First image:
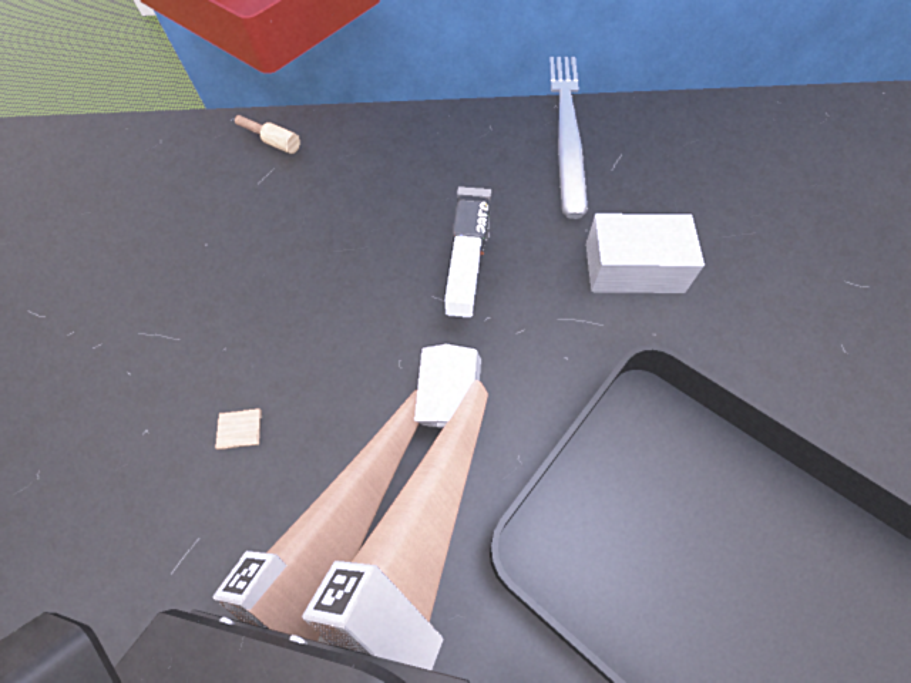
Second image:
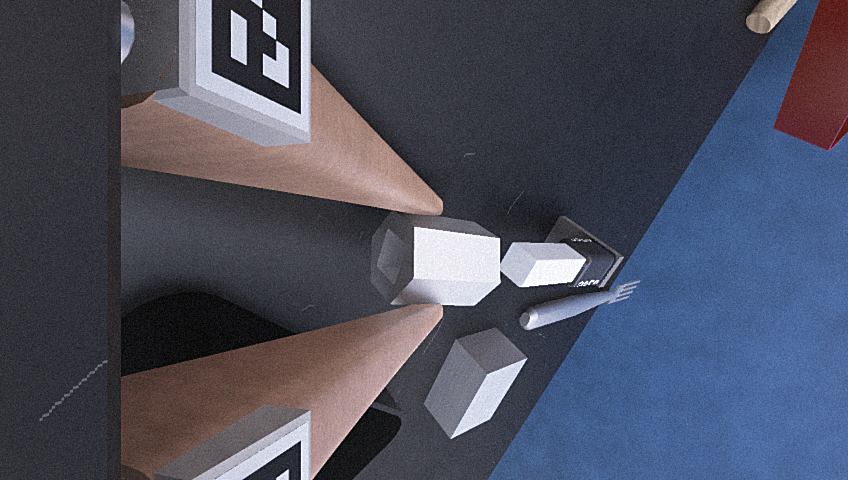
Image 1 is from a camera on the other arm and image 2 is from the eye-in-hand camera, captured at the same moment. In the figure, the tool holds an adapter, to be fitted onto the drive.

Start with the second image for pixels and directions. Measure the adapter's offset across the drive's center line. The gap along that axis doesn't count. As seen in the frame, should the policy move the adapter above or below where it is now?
Below
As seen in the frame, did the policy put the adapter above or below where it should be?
Above
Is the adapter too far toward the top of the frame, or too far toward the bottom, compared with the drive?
Too far toward the top
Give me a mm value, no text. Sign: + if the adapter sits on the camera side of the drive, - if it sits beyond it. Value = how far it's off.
-1.4
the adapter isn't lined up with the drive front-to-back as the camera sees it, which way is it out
back, away from the camera
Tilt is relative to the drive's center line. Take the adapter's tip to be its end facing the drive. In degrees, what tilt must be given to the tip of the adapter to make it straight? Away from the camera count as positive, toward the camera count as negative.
+10°
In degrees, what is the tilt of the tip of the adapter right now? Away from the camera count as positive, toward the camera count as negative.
-10°
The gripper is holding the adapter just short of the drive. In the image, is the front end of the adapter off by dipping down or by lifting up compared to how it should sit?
down
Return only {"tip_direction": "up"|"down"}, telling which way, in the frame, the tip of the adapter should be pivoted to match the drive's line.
{"tip_direction": "up"}
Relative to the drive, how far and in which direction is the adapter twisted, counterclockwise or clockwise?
It's twisted 9° counterclockwise.
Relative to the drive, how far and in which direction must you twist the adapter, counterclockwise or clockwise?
Twist it 9° clockwise.
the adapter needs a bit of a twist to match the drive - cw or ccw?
cw
